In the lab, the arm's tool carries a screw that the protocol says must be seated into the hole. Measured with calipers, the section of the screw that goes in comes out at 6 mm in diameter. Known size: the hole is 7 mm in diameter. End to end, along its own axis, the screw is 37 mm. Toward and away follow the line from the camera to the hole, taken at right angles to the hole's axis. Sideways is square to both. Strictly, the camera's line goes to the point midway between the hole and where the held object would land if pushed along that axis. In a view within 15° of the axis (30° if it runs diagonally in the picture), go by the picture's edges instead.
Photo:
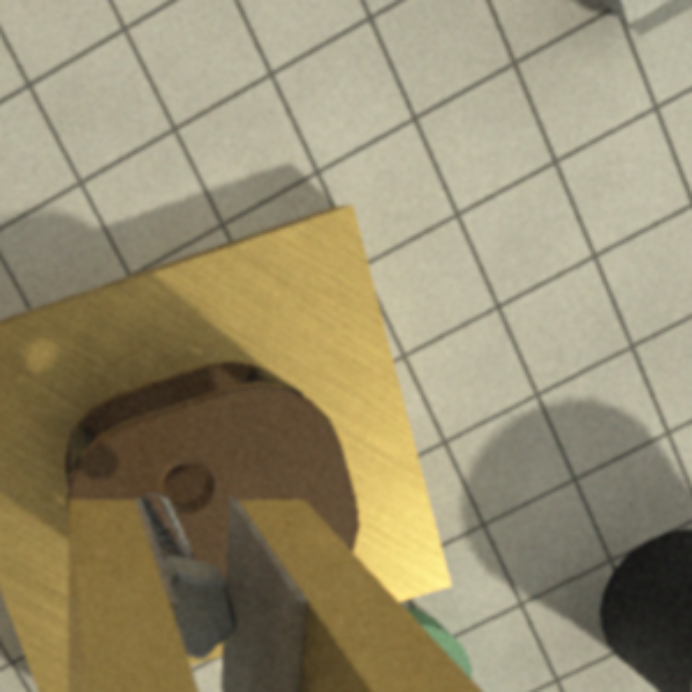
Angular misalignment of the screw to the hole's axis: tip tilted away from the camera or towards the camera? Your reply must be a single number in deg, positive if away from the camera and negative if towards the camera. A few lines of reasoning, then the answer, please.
If it were straight, the screw would be seen about 20° from end-on
It's seen about 20° from end-on
Its back end leans 20 - 20 = 0°
Answer: 0
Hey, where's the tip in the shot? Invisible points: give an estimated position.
[151, 510]
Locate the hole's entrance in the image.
[186, 486]
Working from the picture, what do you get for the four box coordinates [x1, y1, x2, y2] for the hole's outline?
[164, 465, 208, 508]
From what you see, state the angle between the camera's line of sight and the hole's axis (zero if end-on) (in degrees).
19°
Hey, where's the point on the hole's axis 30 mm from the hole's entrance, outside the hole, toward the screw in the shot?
[224, 557]
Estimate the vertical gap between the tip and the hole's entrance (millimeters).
7.1 mm
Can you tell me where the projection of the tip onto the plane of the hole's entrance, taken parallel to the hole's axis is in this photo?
[145, 496]
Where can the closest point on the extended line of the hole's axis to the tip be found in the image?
[193, 500]
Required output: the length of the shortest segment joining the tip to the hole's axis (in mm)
6.5 mm
